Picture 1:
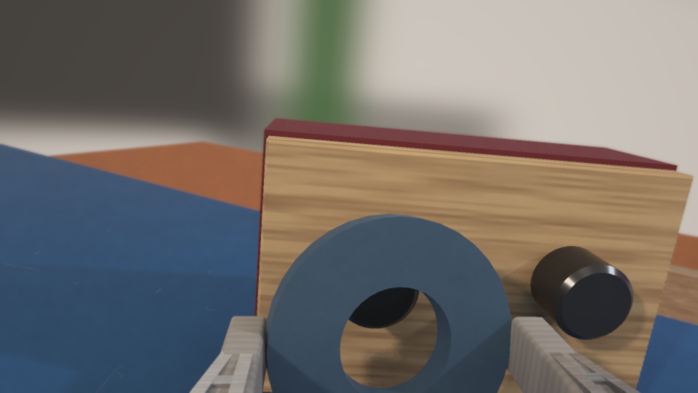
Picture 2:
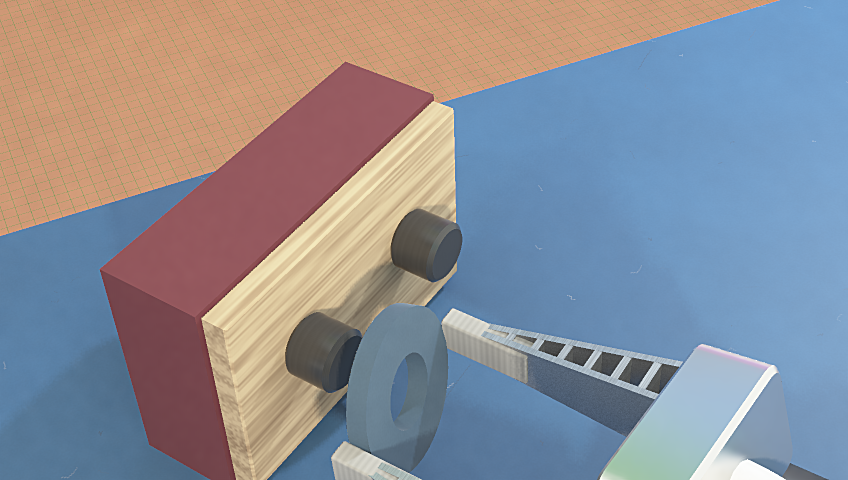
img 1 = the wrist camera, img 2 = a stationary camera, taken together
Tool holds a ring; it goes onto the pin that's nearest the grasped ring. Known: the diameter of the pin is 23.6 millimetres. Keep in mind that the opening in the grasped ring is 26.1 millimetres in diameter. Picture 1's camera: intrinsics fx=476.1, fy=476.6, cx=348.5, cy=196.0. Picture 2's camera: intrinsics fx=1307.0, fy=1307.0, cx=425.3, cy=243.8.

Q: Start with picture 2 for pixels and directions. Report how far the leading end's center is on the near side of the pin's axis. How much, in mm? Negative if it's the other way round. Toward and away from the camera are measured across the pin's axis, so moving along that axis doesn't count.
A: -1.9
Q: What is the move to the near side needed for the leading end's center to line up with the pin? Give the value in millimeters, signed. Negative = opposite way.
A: 1.9
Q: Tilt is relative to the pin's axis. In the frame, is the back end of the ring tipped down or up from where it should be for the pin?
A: up
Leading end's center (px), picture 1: (386, 333)
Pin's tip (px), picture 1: (377, 292)
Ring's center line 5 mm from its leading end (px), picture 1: (393, 341)
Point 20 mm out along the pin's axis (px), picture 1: (388, 331)
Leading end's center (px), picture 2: (389, 388)
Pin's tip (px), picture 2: (346, 363)
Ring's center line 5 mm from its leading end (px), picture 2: (402, 390)
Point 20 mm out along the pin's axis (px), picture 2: (395, 387)
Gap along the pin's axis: 17.4 mm
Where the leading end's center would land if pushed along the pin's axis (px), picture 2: (347, 367)
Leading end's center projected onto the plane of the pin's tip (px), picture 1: (377, 300)
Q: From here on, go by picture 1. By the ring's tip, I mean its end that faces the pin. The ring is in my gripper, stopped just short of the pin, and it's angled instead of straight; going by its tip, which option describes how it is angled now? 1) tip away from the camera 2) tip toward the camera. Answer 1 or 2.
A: 1
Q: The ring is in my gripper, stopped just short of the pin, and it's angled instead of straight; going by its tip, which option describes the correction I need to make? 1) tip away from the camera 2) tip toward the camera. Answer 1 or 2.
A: 2
